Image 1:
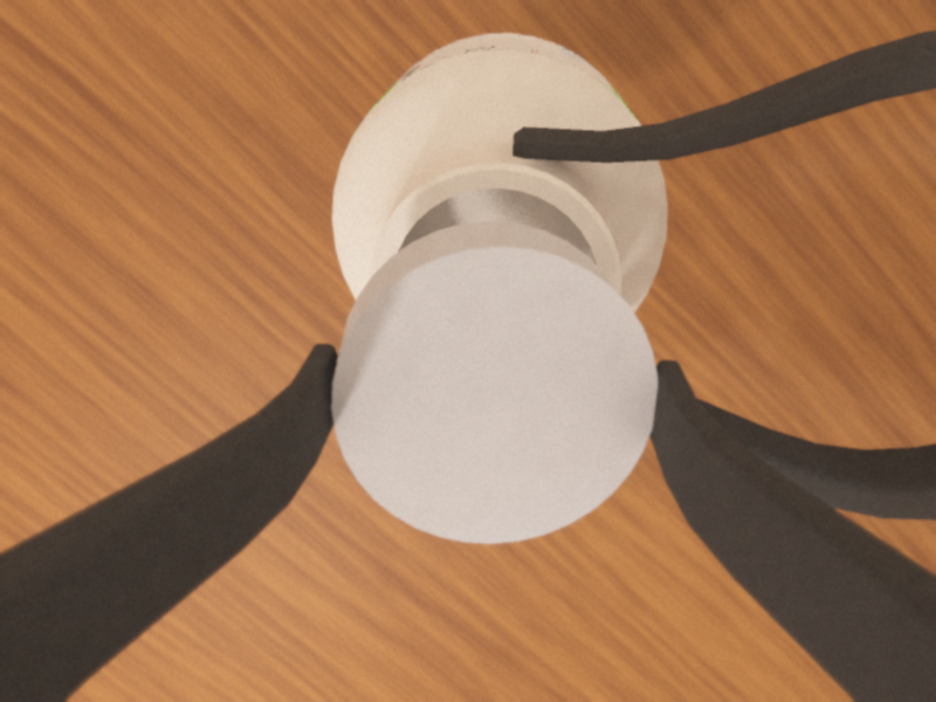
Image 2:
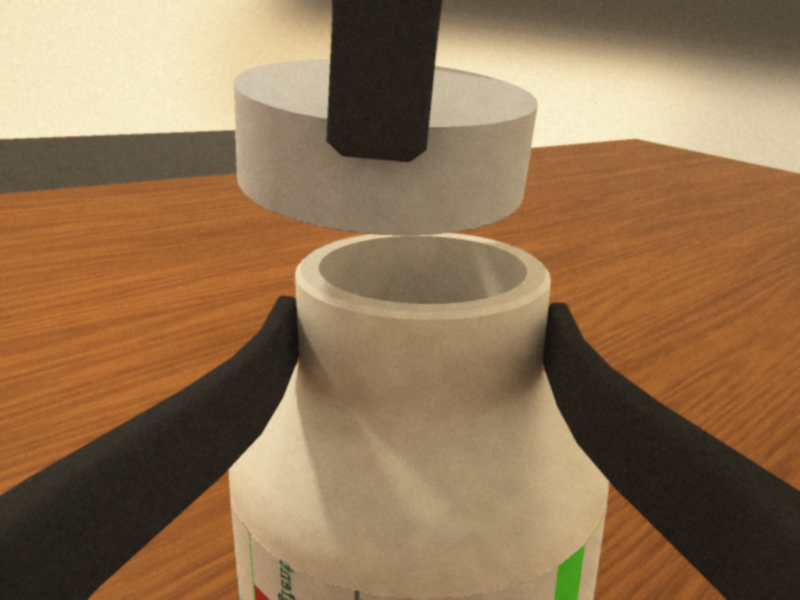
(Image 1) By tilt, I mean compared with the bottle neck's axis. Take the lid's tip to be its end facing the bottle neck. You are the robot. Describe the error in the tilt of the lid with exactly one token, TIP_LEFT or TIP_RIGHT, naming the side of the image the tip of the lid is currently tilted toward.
TIP_LEFT
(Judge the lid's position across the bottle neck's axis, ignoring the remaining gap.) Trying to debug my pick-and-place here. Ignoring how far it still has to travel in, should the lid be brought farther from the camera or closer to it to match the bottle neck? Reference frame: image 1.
Closer
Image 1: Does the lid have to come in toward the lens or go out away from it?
in
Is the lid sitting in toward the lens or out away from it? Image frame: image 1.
out
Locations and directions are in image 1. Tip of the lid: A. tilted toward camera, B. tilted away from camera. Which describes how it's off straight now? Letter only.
B
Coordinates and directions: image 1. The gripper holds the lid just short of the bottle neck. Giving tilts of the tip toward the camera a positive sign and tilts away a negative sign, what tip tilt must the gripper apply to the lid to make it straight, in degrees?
+4°
